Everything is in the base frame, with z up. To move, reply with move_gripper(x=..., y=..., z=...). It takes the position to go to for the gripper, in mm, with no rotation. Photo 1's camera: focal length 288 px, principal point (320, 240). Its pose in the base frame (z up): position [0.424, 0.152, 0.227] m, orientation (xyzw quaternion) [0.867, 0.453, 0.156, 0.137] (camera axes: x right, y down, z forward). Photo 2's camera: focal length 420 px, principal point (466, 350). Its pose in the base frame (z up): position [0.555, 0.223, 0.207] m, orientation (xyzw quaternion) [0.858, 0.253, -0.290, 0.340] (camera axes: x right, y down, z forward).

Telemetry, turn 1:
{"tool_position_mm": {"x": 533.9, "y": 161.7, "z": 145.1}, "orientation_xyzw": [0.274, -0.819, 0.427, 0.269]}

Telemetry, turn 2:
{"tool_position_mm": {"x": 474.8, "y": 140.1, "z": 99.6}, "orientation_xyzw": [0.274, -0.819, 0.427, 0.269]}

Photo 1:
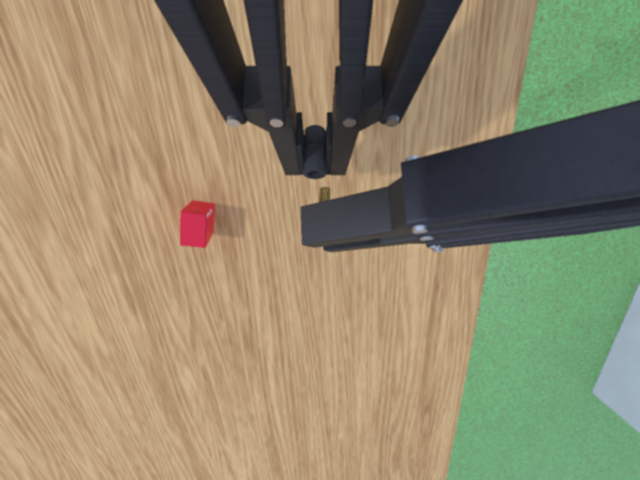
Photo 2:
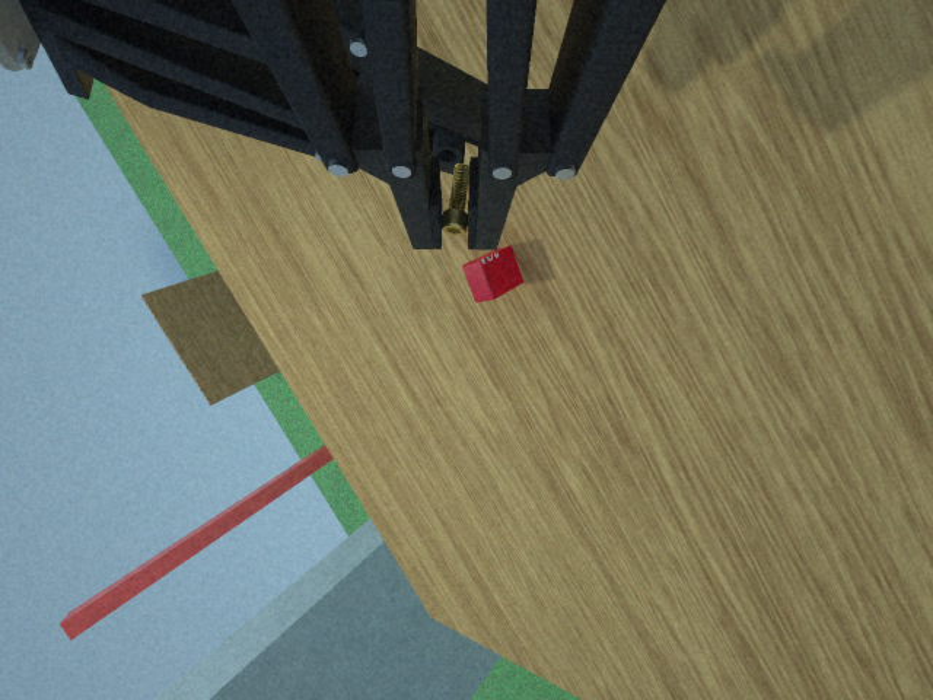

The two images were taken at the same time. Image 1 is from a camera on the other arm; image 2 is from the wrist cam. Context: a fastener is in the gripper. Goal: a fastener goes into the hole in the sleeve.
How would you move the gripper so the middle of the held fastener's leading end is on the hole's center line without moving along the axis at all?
move_gripper(x=469.8, y=137.0, z=102.3)
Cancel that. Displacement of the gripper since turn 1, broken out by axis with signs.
{"x": -59.1, "y": -21.6, "z": -45.5}
